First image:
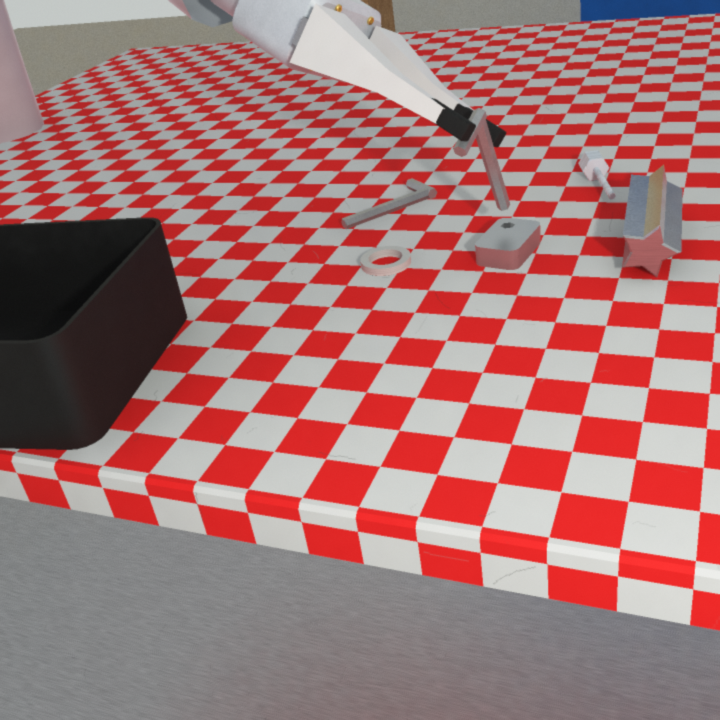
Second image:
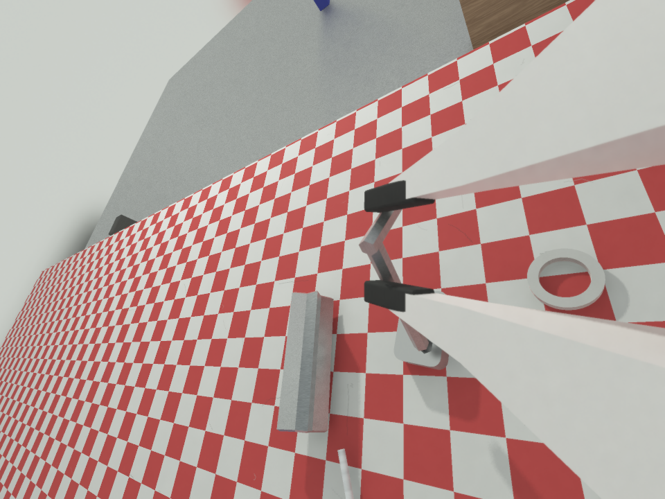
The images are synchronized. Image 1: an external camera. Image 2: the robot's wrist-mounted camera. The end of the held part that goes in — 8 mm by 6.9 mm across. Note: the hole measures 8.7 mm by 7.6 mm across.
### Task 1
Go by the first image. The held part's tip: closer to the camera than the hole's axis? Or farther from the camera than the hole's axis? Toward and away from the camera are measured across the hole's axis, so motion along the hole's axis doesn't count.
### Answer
farther

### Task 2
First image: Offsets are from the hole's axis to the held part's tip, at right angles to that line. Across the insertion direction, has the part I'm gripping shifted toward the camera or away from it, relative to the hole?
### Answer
It has shifted away from the camera.

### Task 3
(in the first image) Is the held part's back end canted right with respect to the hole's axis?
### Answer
no

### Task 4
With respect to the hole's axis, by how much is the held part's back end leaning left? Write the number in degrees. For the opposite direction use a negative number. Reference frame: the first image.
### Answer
9

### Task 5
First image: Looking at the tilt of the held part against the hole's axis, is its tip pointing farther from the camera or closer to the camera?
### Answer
farther

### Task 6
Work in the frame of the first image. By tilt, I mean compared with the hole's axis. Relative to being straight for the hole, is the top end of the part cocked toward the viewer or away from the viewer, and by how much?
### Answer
Toward the viewer, 23°
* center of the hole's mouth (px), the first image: (507,225)
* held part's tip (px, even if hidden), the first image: (504,206)
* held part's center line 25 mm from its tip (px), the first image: (495,177)
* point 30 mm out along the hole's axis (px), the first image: (505,178)
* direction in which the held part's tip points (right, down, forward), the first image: [0.33, 0.54, 0.77]
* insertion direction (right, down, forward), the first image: [0.14, 0.83, 0.53]
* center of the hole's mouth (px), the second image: (425,345)
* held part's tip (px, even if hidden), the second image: (421,345)
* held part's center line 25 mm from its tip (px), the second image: (406,314)
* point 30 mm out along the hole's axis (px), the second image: (403,334)
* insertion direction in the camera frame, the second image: [0.57, 0.40, 0.71]
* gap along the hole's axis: 11.5 mm
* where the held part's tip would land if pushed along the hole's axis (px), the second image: (429,349)
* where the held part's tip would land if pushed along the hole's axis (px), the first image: (504,224)

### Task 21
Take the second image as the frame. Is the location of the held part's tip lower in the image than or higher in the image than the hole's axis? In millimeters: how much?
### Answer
0.6 mm lower
